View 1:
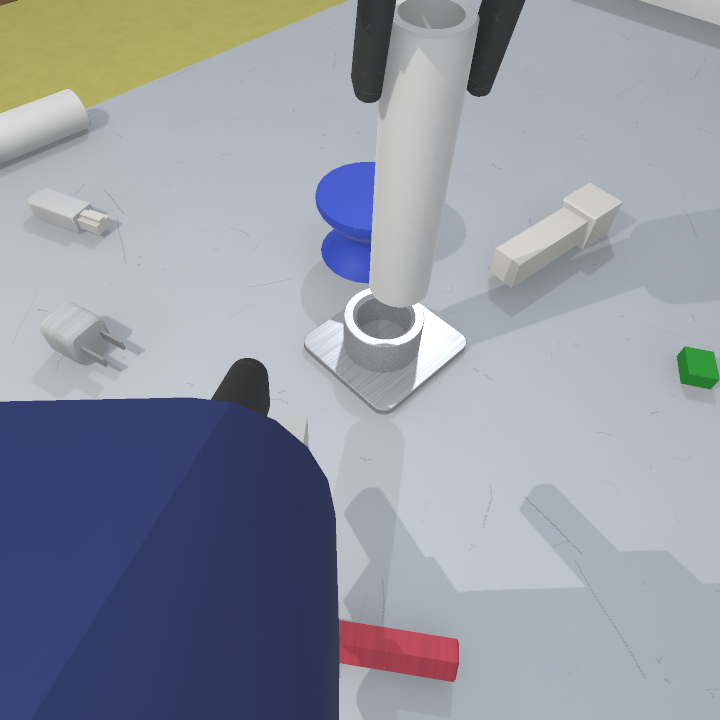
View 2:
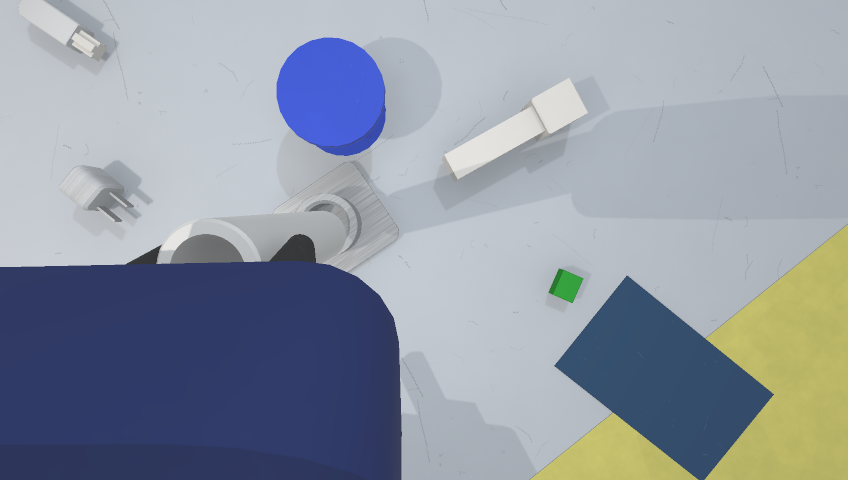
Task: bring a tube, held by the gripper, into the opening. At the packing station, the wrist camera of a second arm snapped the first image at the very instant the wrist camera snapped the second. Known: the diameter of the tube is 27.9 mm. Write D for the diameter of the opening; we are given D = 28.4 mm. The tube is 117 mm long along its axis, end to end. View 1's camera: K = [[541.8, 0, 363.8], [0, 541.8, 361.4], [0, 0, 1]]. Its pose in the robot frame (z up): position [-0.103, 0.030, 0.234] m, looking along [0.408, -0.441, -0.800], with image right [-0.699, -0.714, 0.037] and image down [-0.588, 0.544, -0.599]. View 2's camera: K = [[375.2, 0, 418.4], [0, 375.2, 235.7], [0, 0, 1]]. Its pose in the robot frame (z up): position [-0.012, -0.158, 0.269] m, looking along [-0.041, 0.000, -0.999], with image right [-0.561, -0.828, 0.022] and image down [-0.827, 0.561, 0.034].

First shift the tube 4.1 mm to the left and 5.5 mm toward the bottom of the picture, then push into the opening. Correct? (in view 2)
Not yet. That move goes the wrong way. Swing the tube's back end 3° toward the top of the picture, pivoting on its tip. Shift the tube 4.1 mm to the left and 5.5 mm toward the top of the picture. Then slide it straight in.
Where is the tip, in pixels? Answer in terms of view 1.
(398, 284)
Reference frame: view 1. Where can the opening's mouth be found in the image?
(384, 315)
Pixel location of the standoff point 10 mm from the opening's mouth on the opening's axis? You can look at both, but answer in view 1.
(385, 301)
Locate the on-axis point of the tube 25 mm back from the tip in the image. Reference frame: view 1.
(403, 244)
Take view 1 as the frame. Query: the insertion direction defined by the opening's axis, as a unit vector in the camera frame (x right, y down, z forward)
[-0.04, 0.60, 0.80]
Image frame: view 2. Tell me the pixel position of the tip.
(321, 235)
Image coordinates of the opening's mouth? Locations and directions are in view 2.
(325, 225)
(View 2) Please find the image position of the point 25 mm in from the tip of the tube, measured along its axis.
(308, 239)
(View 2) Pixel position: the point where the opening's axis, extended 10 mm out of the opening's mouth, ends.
(321, 225)
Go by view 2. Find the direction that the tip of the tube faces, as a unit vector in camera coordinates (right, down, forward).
[0.00, -0.08, 1.00]
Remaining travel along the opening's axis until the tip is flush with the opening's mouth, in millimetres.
27.1 mm
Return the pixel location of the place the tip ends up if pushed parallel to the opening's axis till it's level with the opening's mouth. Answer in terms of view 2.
(331, 233)
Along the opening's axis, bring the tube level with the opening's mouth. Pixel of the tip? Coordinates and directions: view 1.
(394, 322)
